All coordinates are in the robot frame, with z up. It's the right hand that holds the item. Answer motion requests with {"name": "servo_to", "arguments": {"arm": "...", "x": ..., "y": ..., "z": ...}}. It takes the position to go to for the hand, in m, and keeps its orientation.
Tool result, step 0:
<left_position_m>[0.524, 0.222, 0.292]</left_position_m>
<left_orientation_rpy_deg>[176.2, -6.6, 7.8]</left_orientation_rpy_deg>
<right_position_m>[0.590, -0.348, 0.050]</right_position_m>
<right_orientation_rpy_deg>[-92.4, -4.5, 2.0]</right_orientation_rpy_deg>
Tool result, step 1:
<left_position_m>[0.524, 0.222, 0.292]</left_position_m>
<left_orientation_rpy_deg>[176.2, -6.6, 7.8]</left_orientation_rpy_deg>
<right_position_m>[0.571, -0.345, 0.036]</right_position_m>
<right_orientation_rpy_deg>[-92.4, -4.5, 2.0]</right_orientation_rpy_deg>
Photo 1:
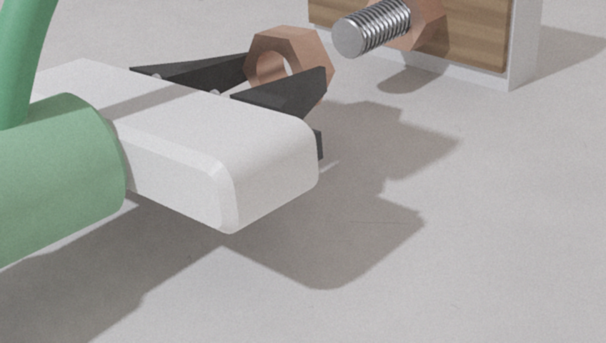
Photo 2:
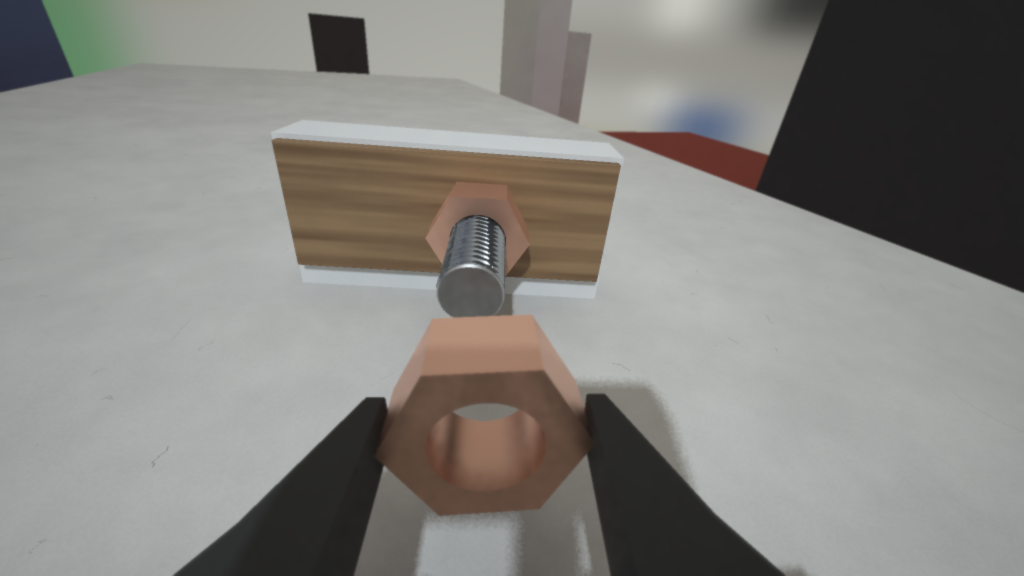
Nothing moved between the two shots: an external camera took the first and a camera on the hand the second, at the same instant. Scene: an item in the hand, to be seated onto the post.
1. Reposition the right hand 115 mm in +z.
{"name": "servo_to", "arguments": {"arm": "right", "x": 0.571, "y": -0.345, "z": 0.151}}
